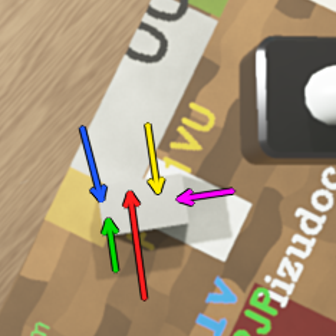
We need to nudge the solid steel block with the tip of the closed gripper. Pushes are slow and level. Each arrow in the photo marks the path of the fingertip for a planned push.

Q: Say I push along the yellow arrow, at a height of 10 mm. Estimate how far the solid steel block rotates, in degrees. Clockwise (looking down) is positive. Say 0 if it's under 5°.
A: 28
